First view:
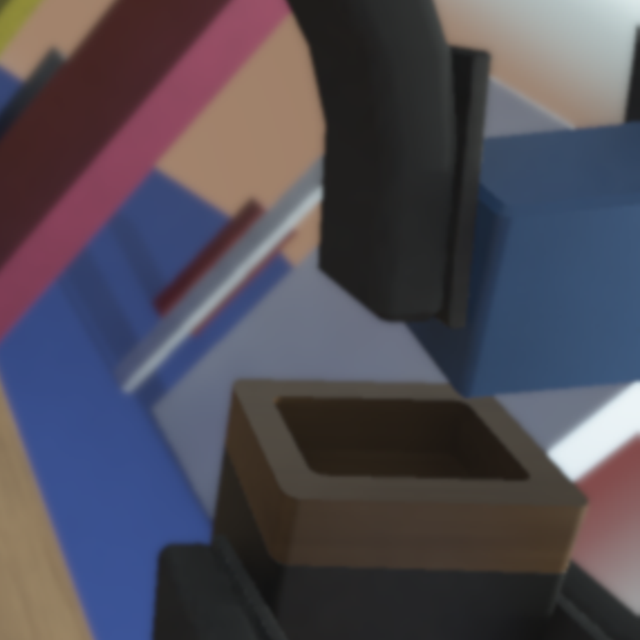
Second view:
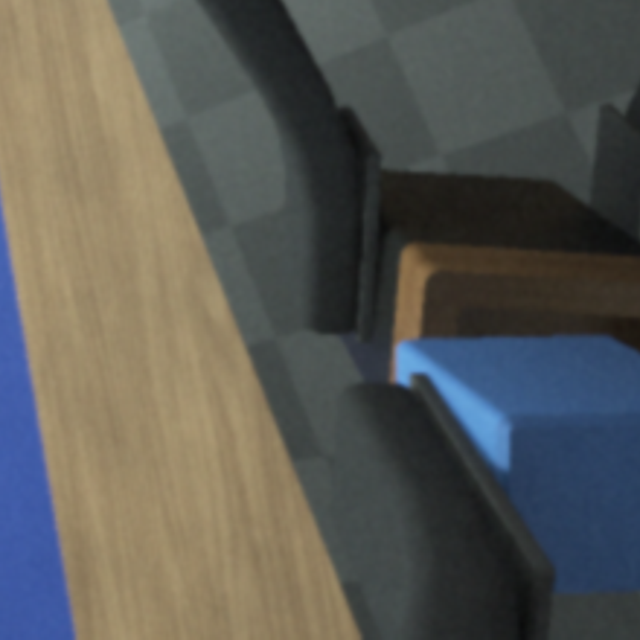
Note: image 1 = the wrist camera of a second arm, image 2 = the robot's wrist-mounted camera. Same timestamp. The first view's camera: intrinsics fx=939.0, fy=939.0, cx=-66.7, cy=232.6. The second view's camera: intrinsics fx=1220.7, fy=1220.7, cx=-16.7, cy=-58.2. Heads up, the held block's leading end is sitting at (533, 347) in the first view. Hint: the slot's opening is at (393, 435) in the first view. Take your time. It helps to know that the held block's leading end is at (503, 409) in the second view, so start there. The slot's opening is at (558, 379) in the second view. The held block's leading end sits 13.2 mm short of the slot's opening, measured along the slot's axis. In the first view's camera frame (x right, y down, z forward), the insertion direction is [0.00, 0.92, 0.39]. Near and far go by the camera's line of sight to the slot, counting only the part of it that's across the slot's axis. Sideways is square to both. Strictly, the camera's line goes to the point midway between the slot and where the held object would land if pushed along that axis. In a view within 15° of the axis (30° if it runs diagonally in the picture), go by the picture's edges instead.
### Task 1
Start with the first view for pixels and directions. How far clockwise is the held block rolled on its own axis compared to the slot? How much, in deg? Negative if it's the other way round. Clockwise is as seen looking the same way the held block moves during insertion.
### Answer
-3
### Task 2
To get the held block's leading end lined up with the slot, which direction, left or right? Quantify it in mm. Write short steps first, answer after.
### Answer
Leading end at (533, 347), slot at (393, 435)
Gap along the axis ≈ 13.2 mm
Pushed straight in, it lands at (504, 450)
Its miss has a component of 111.0 px right
Scale that way ≈ 10.2 px/mm
Offset = 111.0 / 10.2 = 10.9 mm
=> 10.9 mm left
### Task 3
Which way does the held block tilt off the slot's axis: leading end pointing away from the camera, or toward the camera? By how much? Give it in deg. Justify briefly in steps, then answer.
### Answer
If it were straight, the held block would be seen about 65° from end-on
It's seen about 56° from end-on
Its rear end leans 65 - 56 = 9° toward the camera, so its leading end points away from the camera
=> 9 degrees away
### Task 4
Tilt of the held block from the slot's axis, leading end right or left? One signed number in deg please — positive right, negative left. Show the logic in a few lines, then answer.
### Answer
Leading end at (533, 347)
20 mm back along its center line: (577, 181)
If it were straight, that would be at (584, 170)
The difference has a component of 5.4 px left
At about 12.31 px/mm, that's 5.4 / 12.31 = 0.4 mm
Its rear end leans asin(0.4 / 20) = 1° that way, so its leading end points right
=> 1
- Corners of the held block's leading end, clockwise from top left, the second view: (400, 345), (604, 340), (605, 472), (401, 478)
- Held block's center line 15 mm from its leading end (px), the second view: (585, 469)
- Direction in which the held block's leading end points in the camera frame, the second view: [-0.06, 0.02, 1.00]
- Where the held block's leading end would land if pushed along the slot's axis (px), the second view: (459, 352)
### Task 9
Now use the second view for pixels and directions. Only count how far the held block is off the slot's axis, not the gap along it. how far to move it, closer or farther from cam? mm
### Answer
farther, 9.5 mm
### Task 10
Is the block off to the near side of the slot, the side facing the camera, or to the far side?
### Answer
near
